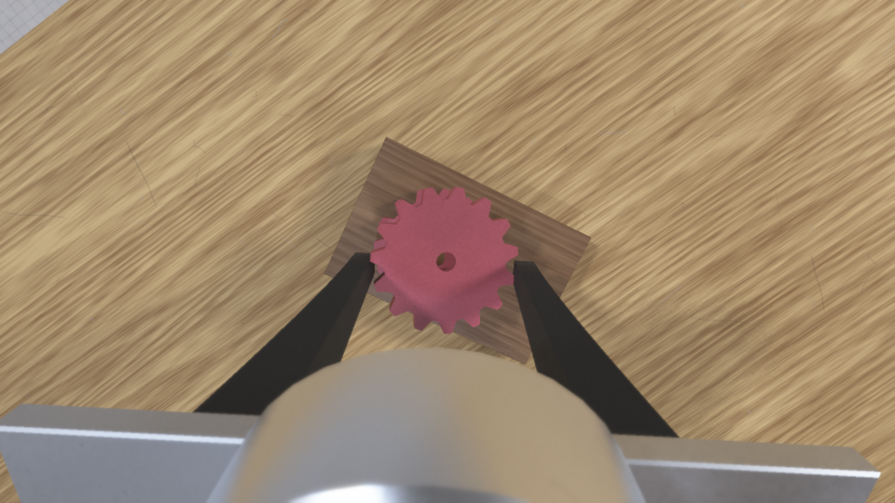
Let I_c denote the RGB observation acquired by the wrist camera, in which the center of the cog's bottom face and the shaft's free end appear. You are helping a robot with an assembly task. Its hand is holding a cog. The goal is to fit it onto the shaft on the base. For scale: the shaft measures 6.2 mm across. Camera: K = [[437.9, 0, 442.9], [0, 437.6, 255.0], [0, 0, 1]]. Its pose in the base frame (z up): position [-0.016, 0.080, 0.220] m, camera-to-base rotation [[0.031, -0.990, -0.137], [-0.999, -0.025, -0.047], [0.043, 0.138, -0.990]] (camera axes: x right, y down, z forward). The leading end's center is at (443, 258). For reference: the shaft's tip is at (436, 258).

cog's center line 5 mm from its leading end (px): (445, 260)
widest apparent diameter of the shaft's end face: 16 px
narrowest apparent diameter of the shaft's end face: 16 px
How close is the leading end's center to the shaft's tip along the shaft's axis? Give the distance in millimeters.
Can't tell exactly from nearly end-on: roughly 0 to 11 mm. A look from the side would settle it.
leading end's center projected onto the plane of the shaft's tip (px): (442, 257)
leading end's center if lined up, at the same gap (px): (436, 259)
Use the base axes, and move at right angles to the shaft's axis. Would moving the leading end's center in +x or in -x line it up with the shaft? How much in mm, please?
0.3 mm -x
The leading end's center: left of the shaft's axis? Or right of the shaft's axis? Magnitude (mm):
2.4 mm right
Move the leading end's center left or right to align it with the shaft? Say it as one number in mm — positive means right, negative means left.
-2.4
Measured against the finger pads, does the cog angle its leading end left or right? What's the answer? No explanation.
left
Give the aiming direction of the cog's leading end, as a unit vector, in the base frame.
[0.00, 0.10, -0.99]
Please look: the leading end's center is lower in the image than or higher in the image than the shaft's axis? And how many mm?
0.2 mm higher
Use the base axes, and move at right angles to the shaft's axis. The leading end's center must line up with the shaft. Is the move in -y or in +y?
+y
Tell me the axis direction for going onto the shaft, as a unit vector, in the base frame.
[0.00, 0.00, -1.00]
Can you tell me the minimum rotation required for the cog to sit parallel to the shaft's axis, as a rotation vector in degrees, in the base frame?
[-6, 0, 0]
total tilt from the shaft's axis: 6°
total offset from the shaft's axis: 2.4 mm
